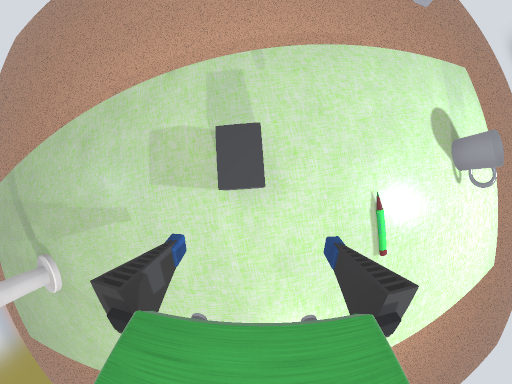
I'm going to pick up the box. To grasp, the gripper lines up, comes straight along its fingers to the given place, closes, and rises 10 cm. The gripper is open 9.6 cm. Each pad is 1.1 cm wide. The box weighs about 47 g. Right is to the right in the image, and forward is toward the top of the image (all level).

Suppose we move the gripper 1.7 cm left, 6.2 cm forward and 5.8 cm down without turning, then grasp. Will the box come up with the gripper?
No.

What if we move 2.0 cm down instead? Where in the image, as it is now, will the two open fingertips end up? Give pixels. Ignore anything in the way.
(194, 236) and (316, 238)

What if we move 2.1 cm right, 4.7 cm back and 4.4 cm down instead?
(226, 280) and (326, 278)

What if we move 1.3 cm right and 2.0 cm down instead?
(210, 237) and (331, 237)

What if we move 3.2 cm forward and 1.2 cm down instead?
(189, 196) and (320, 198)

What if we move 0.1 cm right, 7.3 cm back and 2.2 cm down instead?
(202, 313) and (310, 314)

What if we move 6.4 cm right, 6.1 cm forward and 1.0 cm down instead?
(277, 156) and (389, 163)

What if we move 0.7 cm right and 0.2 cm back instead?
(195, 246) and (333, 247)
